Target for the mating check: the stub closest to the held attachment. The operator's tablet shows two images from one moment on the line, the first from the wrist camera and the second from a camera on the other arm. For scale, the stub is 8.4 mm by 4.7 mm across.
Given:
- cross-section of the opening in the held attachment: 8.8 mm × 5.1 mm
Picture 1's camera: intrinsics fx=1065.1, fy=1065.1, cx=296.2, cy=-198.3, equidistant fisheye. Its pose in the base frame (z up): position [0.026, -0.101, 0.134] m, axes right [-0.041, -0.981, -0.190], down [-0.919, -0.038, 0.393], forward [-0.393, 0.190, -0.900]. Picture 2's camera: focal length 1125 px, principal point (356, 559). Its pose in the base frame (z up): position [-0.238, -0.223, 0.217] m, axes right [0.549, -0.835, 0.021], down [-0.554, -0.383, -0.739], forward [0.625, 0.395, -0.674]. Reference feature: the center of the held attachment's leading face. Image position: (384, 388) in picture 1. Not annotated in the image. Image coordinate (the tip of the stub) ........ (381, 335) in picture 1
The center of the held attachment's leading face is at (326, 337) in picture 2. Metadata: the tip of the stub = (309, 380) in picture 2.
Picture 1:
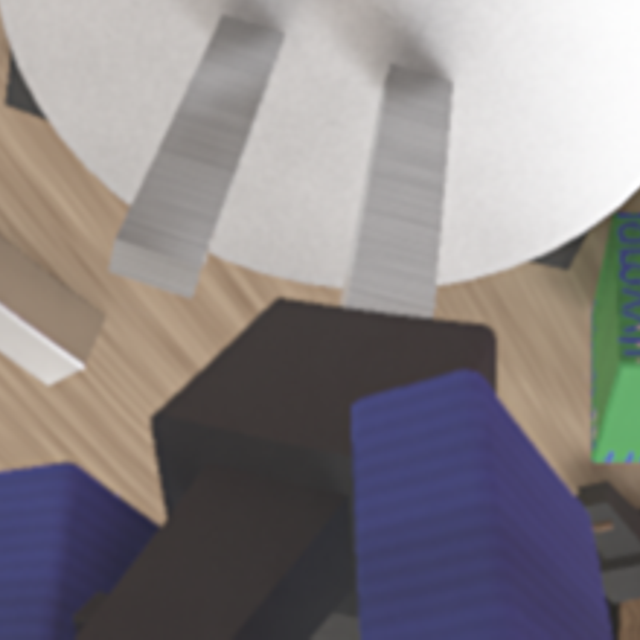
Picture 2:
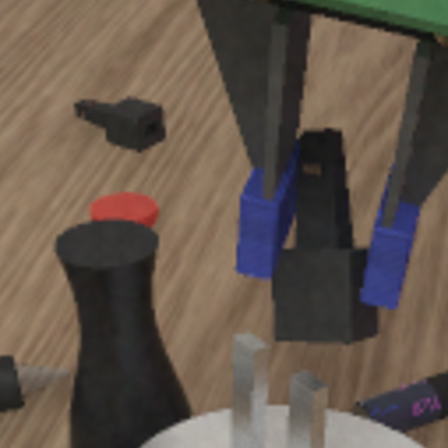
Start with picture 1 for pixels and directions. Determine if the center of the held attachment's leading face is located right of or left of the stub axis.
right
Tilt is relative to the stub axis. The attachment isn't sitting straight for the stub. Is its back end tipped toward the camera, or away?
Toward
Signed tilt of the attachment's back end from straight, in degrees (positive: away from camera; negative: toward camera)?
-12.9°
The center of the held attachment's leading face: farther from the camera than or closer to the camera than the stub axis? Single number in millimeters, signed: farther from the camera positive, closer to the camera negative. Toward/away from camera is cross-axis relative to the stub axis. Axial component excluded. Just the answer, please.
-4.0
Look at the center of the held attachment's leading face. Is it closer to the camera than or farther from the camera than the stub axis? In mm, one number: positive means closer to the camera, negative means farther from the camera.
+4.0
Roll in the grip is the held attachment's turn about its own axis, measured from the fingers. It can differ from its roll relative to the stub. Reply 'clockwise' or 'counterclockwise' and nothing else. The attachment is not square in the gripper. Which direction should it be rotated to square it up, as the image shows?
counterclockwise
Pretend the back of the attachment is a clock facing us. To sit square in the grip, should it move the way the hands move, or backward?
It should move backward, 20.3°.
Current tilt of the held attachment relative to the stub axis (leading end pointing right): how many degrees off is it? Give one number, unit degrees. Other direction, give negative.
+16.8
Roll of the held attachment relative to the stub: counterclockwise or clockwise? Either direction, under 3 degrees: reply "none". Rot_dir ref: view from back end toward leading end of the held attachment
counterclockwise
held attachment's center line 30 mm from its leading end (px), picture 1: (209, 615)
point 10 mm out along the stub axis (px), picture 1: (368, 415)
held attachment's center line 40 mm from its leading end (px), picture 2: (322, 152)
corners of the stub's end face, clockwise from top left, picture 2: (290, 375), (305, 370), (329, 385), (313, 391)
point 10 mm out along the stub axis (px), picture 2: (312, 342)
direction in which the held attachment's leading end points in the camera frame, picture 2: [0.02, 0.95, 0.32]
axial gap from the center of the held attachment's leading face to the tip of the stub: 10.0 mm
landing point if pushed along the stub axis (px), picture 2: (323, 376)
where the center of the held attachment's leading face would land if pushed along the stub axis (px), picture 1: (396, 308)
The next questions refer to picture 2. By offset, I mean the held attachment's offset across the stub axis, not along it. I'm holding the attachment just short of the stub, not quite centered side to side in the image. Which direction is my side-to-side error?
Rightward.
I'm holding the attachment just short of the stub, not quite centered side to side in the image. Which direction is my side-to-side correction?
Leftward.
